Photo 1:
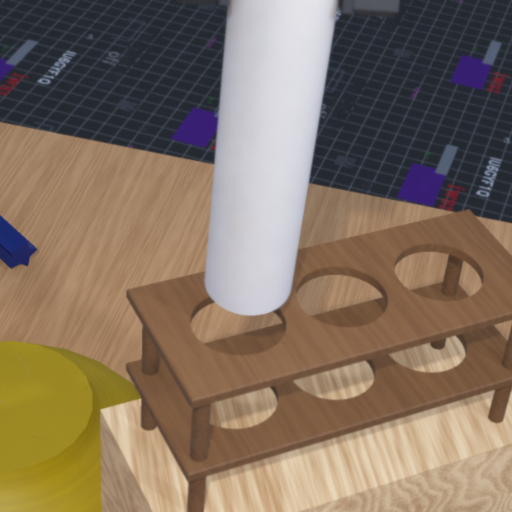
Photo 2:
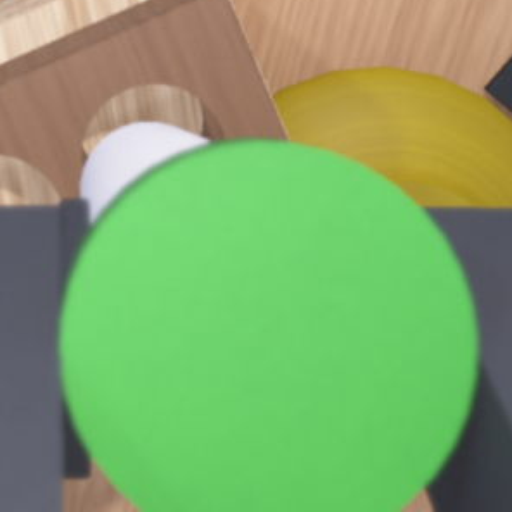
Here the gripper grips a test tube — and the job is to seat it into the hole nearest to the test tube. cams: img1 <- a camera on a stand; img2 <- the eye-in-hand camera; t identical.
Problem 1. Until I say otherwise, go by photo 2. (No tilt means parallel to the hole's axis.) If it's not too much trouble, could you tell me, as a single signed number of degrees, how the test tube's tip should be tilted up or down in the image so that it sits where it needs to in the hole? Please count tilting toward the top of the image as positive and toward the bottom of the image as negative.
+9°
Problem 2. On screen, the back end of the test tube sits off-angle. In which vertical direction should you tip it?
Down
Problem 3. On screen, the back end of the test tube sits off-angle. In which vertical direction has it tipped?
Up
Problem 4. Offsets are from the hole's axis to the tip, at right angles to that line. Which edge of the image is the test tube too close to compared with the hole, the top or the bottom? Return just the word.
bottom
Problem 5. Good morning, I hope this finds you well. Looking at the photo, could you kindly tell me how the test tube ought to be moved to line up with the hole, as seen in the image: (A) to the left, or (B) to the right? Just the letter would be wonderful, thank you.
B
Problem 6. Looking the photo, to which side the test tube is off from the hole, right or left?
Left
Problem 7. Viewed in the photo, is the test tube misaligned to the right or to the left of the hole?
Left
